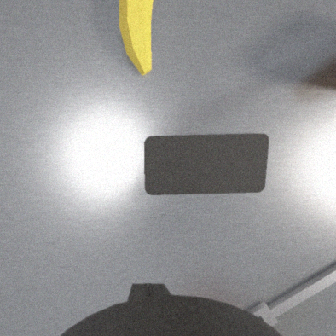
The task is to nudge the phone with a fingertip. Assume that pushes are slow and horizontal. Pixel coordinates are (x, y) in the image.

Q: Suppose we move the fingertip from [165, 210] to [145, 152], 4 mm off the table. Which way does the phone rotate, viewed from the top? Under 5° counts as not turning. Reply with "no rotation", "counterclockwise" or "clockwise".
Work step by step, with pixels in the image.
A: In the image, it goes mostly up.
The center of mass is at [204, 164].
The push's line passes left of the center of mass.
Pushing up, left of the center of mass, turns it clockwise.
Answer: clockwise
